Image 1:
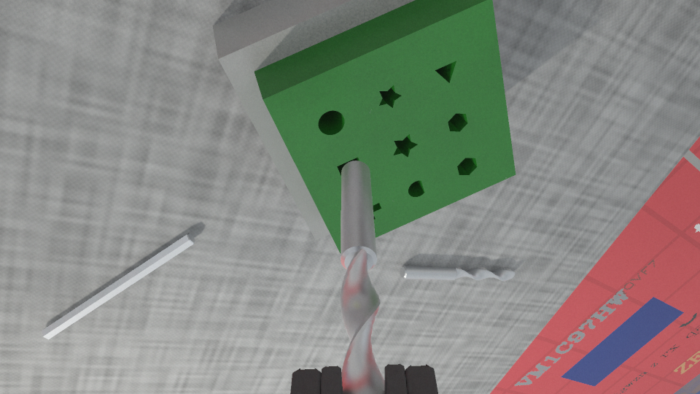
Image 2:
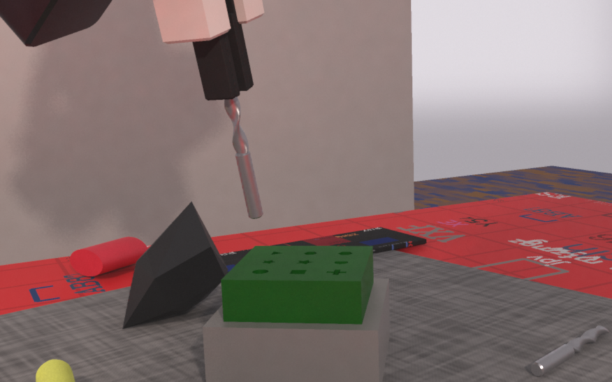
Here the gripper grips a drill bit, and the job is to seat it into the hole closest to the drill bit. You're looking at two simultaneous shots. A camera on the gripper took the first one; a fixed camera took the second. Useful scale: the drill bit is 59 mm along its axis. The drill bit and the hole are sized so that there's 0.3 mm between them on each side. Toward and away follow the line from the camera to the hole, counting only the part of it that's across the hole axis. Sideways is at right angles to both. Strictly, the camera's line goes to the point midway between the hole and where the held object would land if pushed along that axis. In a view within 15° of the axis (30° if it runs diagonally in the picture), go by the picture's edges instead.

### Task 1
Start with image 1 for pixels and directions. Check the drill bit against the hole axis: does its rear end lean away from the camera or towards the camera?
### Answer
towards

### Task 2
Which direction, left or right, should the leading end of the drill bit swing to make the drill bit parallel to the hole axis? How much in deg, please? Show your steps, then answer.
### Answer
Leading end at [355, 171]
30 mm back along its center line: [359, 277]
If it were straight, that would be at [409, 274]
The difference has a component of 45.2 px left
At about 6.52 px/mm, that's 45.2 / 6.52 = 6.9 mm
Its rear end leans asin(6.9 / 30) = 13° that way, so its leading end points right
So: left, 13°

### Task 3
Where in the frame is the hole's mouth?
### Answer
[331, 123]

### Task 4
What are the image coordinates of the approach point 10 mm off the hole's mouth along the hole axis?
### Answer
[342, 143]

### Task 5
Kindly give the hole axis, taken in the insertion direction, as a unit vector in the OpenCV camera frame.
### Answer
[-0.27, -0.57, 0.78]

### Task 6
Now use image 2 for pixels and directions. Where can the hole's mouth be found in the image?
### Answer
[260, 271]

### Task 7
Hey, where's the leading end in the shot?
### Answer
[256, 216]

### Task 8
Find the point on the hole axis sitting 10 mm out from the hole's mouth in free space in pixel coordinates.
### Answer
[259, 246]

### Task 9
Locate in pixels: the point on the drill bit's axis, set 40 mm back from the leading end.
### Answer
[234, 118]

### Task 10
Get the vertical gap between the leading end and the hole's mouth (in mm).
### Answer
22.1 mm

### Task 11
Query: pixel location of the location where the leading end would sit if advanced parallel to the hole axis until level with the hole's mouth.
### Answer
[258, 271]

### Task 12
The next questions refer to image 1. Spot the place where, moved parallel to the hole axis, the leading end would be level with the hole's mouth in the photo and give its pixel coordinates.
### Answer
[329, 121]
